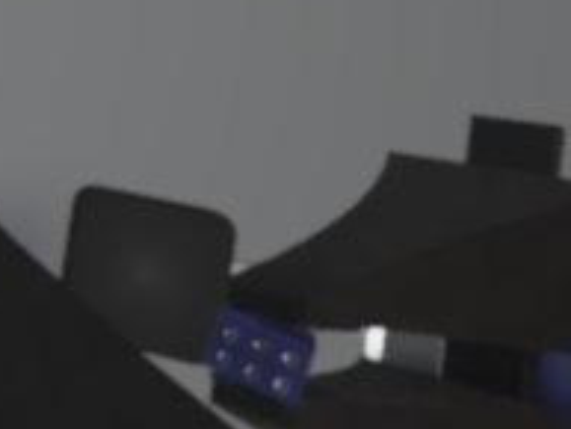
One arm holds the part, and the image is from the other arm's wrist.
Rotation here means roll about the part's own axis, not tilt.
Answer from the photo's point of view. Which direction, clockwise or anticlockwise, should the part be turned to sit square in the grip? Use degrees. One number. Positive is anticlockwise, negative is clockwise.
9

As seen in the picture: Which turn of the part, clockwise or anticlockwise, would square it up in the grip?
anticlockwise
